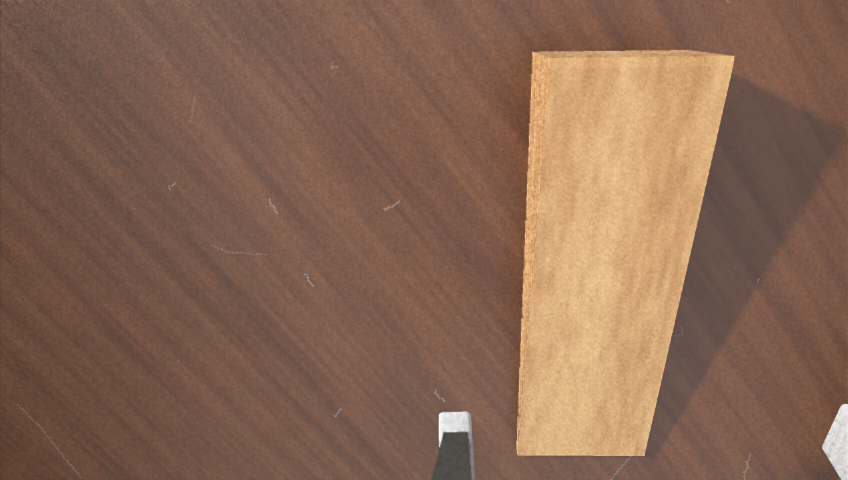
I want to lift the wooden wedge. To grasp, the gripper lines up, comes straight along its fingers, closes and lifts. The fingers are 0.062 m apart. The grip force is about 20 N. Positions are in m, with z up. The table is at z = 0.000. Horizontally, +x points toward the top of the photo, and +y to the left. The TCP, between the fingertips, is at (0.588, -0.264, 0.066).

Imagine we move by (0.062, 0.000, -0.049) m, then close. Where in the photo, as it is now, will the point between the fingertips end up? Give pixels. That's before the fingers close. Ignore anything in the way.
(611, 44)

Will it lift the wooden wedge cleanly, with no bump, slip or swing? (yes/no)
yes

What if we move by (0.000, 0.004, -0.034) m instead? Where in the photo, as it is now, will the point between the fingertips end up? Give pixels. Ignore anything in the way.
(584, 336)

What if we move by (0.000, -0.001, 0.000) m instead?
(653, 429)

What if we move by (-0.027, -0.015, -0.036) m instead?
(650, 433)

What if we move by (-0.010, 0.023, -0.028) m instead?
(500, 388)
